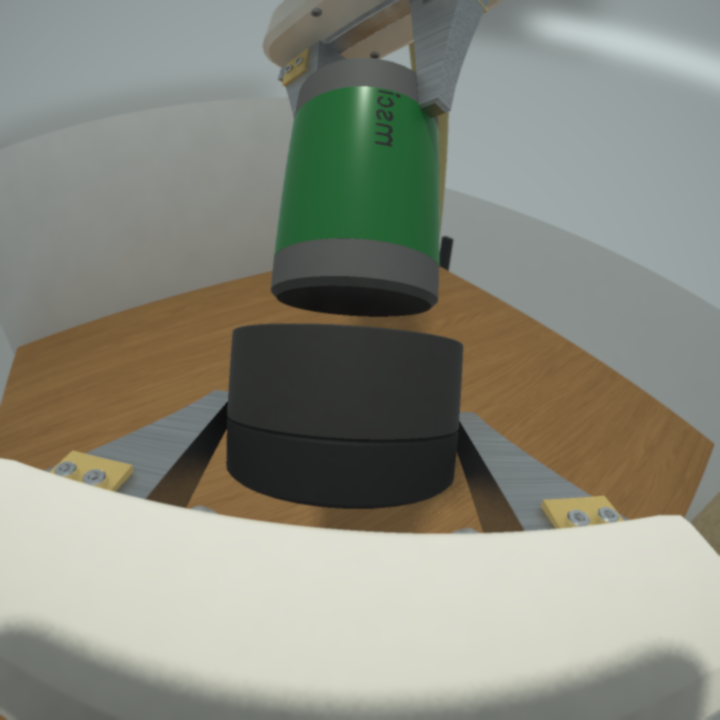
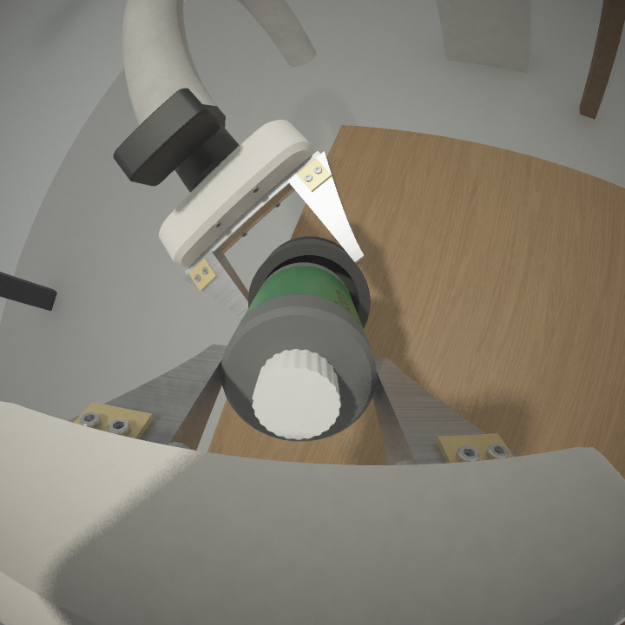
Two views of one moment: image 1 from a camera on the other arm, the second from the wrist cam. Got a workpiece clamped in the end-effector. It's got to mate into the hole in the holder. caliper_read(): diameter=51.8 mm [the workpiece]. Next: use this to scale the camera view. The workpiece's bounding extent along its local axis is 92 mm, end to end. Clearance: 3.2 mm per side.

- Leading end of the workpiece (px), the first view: (353, 304)
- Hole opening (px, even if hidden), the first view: (347, 339)
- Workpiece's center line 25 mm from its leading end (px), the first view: (358, 229)
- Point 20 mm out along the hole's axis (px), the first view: (351, 277)
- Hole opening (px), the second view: (309, 305)
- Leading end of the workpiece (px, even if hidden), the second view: (303, 308)
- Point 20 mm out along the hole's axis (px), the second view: (308, 316)
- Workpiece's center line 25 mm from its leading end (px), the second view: (302, 325)
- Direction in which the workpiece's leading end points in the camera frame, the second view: [0.00, -0.32, 0.95]
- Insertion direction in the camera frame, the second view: [0.00, -0.32, 0.95]
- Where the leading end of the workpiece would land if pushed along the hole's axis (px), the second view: (304, 302)
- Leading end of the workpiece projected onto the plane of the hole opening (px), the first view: (351, 339)
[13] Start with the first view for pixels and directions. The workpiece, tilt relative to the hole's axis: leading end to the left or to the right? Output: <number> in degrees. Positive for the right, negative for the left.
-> 0
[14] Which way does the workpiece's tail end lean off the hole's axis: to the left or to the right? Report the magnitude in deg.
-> 0°
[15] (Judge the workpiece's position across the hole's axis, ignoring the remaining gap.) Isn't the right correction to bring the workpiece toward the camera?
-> No
